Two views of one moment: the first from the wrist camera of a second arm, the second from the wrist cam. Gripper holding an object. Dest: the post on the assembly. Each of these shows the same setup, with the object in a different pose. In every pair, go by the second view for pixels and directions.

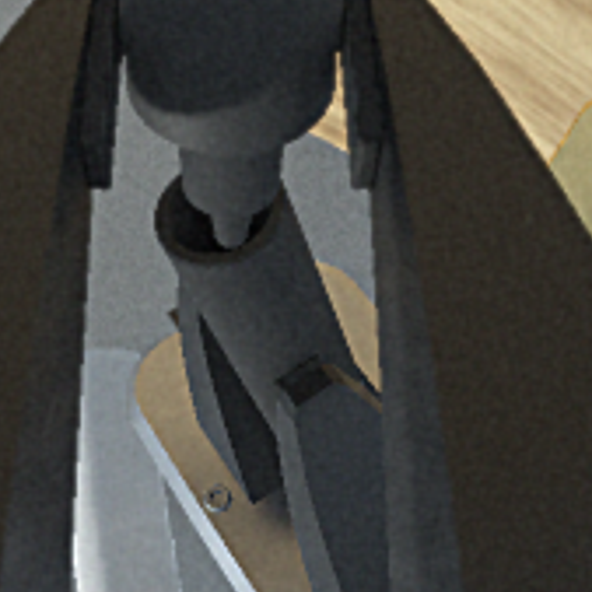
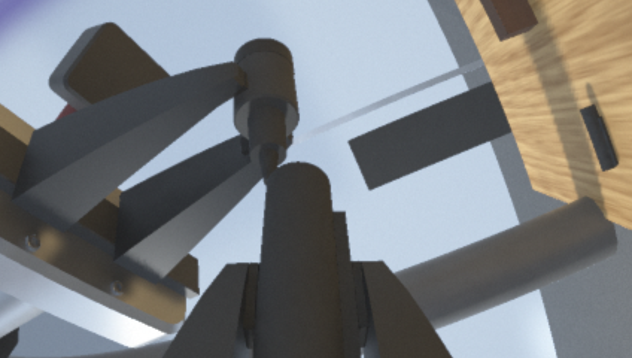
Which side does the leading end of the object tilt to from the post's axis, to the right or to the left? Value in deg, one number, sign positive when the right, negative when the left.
4

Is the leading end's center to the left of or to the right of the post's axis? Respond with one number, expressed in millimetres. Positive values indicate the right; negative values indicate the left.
6

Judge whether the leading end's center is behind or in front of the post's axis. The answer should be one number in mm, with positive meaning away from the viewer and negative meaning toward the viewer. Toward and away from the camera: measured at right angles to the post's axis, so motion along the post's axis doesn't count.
-2
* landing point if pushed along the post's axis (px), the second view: (297,174)
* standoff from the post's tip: 4 mm

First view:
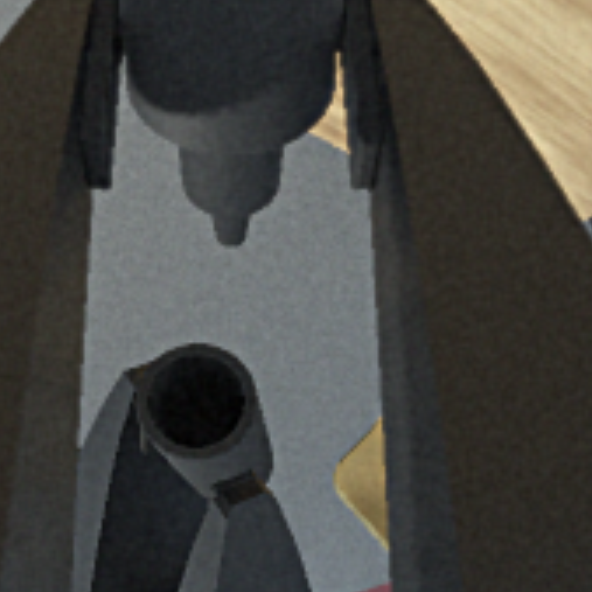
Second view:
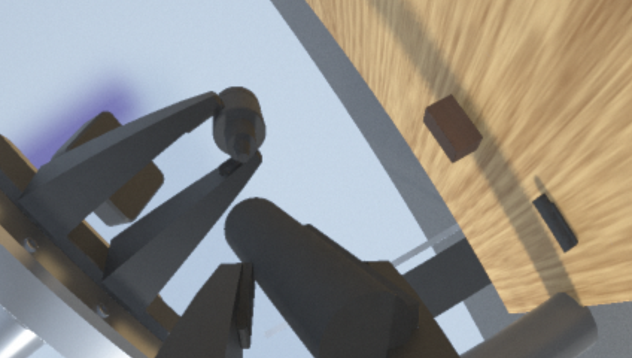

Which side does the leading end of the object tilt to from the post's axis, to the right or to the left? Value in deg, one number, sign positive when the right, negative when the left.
-14

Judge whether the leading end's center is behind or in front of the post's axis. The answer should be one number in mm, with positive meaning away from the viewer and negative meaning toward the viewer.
5
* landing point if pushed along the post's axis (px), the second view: (245,173)
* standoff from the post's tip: 29 mm

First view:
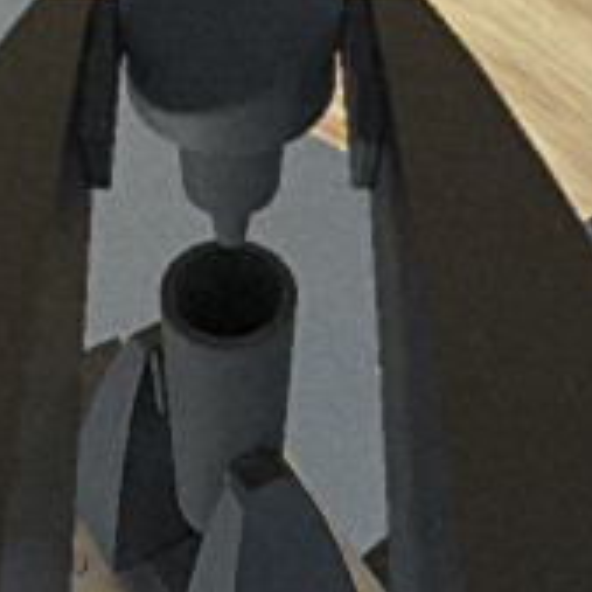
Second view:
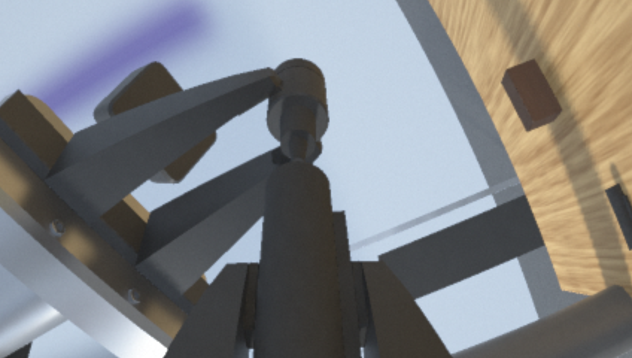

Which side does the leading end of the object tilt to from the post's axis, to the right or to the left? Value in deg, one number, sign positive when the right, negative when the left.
0

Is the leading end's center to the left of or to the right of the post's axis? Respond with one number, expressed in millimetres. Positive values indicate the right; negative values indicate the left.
0

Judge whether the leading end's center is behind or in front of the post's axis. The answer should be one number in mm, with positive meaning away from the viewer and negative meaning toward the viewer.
0
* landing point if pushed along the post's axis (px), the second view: (297,164)
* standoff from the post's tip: 9 mm
